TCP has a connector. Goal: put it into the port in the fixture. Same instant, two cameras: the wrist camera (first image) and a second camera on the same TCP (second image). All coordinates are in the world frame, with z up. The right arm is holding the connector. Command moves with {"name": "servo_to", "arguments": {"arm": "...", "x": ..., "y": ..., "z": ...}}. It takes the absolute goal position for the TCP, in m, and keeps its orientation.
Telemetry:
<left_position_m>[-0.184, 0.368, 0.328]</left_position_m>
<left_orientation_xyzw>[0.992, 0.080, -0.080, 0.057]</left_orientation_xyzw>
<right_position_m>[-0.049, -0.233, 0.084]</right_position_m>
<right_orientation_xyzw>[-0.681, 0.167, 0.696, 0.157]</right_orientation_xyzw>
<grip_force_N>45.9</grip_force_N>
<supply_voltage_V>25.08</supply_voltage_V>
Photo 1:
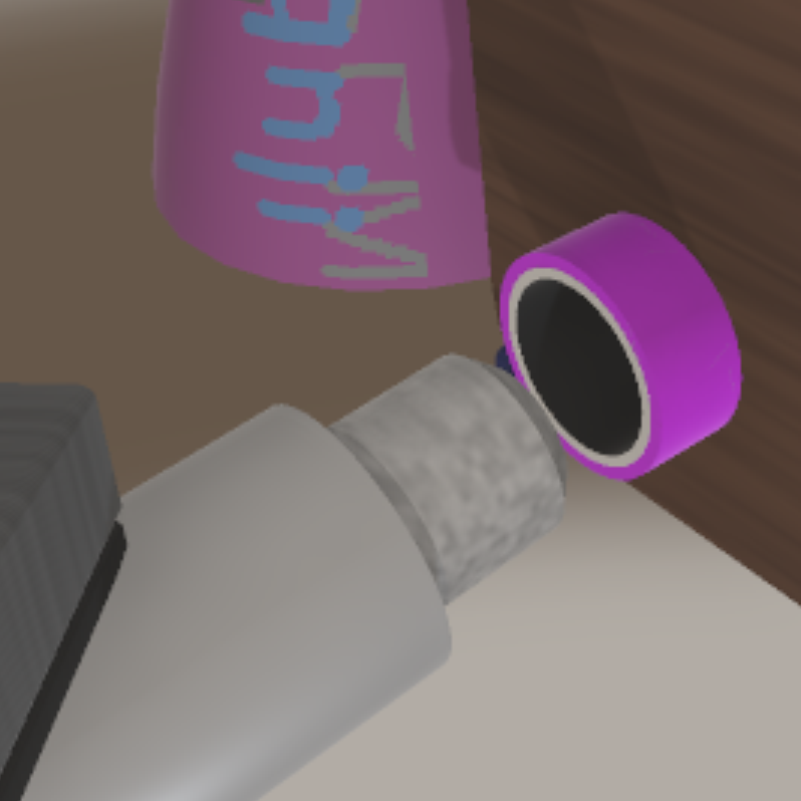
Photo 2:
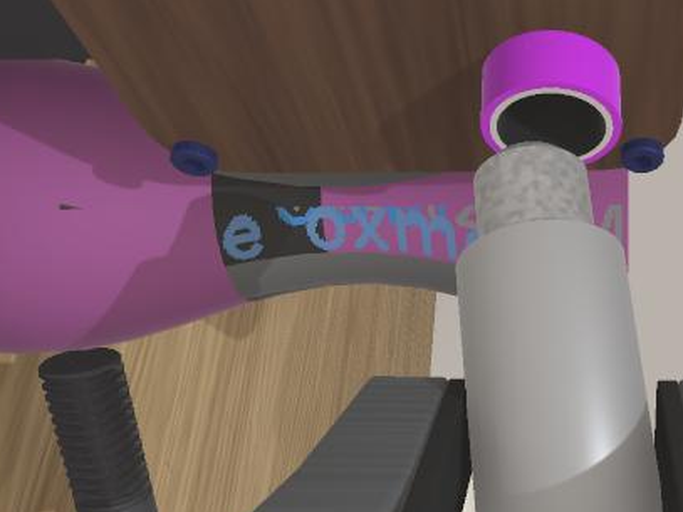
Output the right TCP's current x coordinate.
-0.049

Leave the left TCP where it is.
{"name": "servo_to", "arguments": {"arm": "left", "x": -0.184, "y": 0.368, "z": 0.328}}
